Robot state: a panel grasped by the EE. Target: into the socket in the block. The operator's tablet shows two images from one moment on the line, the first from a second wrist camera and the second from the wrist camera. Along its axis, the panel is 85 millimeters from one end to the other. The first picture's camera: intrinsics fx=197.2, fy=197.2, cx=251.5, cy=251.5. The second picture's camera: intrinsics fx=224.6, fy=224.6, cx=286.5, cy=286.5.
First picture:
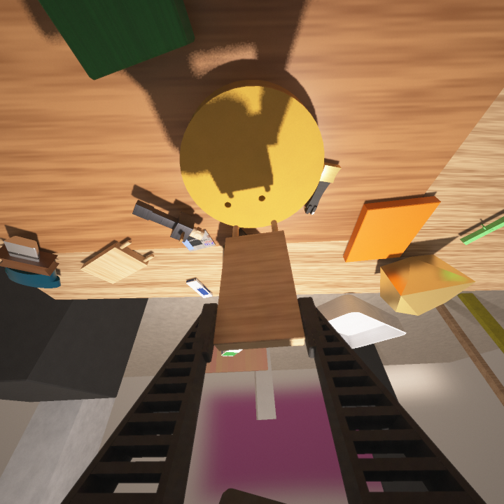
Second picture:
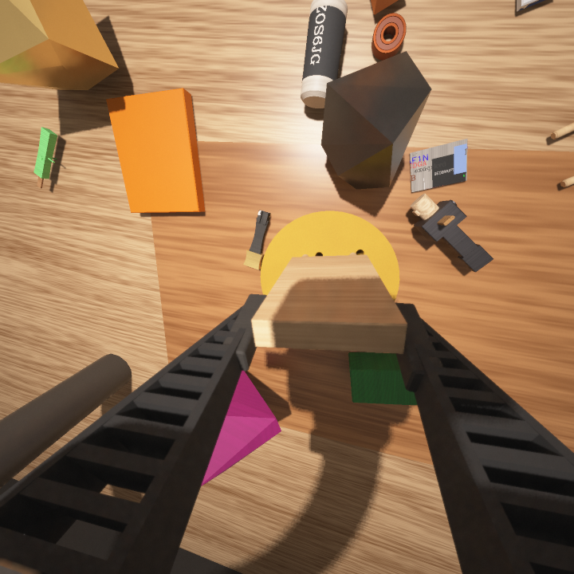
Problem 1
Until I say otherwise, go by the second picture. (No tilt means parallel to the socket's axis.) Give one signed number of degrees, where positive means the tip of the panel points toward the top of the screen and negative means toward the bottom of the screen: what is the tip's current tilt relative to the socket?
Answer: 4
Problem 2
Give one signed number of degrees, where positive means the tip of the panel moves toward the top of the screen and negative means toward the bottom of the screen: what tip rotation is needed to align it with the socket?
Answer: -4
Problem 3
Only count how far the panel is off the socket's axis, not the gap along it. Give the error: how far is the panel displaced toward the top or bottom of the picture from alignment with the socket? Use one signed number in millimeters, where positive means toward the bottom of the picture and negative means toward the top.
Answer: -3.0 mm
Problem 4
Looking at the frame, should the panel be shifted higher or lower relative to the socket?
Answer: Lower
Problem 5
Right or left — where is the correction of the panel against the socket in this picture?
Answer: Right
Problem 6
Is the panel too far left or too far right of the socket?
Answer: left
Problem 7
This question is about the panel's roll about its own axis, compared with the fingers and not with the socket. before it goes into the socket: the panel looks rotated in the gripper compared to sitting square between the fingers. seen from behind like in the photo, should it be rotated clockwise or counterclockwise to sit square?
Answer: clockwise
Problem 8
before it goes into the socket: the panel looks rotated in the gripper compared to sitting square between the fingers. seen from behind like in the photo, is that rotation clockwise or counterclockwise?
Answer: counterclockwise
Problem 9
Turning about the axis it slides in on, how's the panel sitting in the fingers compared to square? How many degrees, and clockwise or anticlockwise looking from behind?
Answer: 4 degrees anticlockwise
